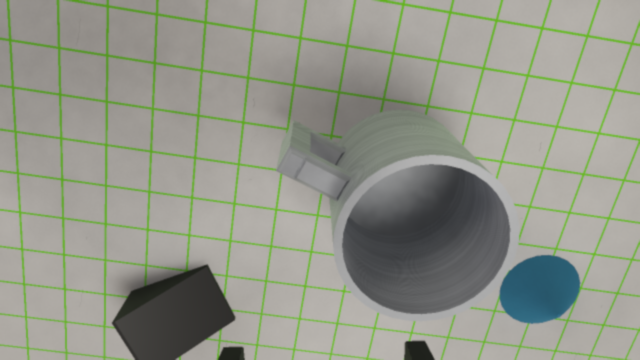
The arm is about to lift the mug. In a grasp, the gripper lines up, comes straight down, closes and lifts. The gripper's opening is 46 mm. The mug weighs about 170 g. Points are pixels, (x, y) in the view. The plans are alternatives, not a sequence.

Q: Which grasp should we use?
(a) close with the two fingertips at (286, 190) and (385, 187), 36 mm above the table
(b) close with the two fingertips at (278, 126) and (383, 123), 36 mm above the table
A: (a)

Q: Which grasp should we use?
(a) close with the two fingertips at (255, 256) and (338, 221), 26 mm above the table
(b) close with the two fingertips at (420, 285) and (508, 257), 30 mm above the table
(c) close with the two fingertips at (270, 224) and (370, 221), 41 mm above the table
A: (c)

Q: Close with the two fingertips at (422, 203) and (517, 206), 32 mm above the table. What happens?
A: It's held firmly, and lifts cleanly.

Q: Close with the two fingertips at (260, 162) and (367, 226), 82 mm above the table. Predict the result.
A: The fingers miss it, and close on air.

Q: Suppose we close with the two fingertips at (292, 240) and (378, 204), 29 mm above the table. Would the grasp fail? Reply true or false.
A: false

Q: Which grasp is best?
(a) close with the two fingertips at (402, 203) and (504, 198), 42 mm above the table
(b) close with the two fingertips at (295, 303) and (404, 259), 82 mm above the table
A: (a)
